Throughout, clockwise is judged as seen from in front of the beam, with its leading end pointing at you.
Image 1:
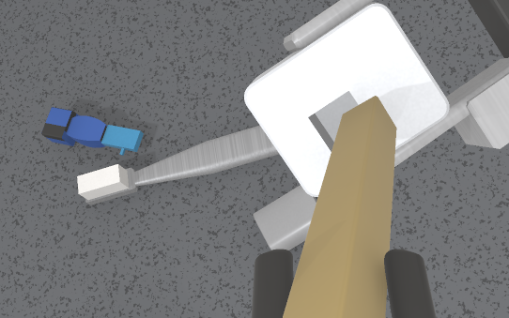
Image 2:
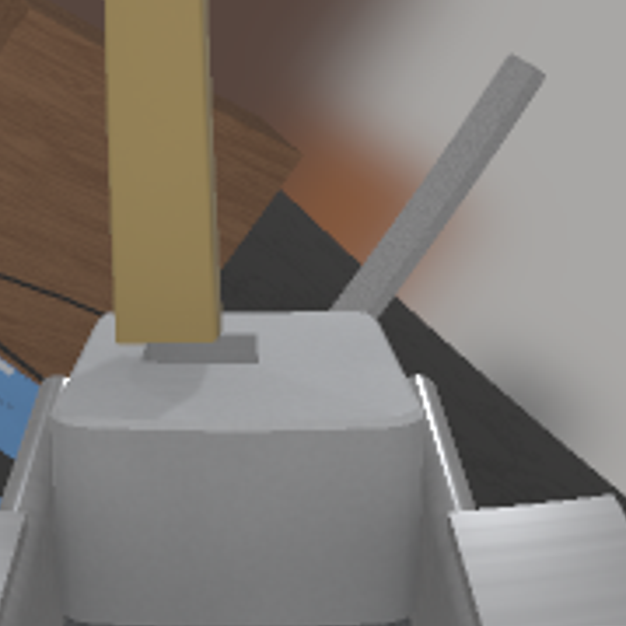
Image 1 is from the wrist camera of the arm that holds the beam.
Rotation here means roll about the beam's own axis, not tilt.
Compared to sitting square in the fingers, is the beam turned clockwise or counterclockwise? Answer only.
clockwise

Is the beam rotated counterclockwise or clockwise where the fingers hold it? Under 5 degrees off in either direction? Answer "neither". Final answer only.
clockwise
